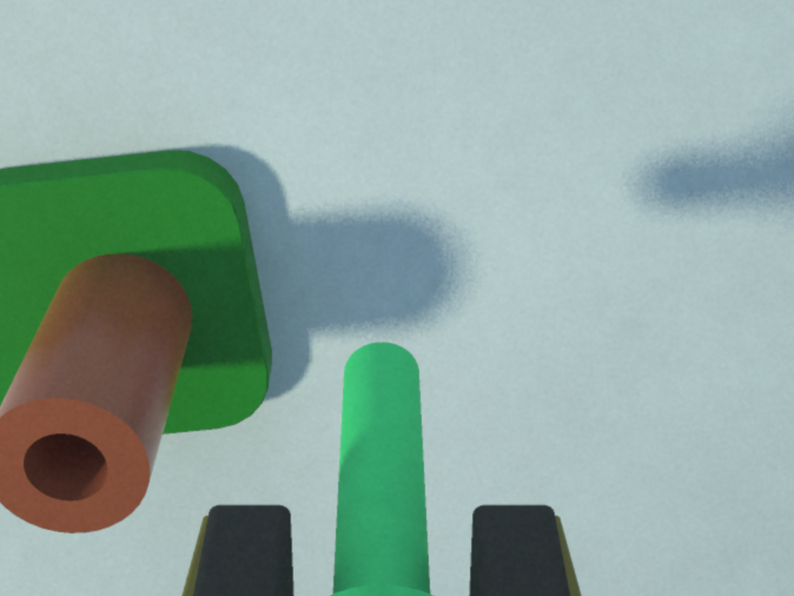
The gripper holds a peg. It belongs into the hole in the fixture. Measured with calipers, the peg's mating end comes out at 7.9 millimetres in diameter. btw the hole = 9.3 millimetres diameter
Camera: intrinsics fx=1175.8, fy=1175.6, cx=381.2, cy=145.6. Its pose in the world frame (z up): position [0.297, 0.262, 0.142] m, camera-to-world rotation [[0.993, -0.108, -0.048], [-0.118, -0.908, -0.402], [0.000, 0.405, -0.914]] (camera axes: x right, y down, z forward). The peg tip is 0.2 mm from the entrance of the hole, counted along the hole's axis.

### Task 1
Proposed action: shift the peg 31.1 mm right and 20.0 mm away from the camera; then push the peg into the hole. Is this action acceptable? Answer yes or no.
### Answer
No. That move goes the wrong way. Shift the peg 31.1 mm left and 20.0 mm away from the camera. Then guide it straight in.

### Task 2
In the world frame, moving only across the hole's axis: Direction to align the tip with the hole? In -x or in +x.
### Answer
-x

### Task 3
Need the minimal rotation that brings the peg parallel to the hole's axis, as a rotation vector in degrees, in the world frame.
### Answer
[0, 0, 0]

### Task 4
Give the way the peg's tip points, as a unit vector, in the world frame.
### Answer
[0.00, 0.00, -1.00]

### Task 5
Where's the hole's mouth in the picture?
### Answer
x=65, y=467

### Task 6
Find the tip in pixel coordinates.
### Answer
x=381, y=370

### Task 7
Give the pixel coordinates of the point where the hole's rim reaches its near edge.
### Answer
x=70, y=434

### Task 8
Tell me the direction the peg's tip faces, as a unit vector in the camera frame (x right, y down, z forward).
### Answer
[0.00, -0.41, 0.91]

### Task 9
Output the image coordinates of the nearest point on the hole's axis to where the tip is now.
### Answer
x=65, y=468

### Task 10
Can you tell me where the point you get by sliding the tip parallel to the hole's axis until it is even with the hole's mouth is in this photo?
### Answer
x=381, y=370

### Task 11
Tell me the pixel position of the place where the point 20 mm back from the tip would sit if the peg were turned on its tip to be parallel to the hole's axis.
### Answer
x=381, y=500

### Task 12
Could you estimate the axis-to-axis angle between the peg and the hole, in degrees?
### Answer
0
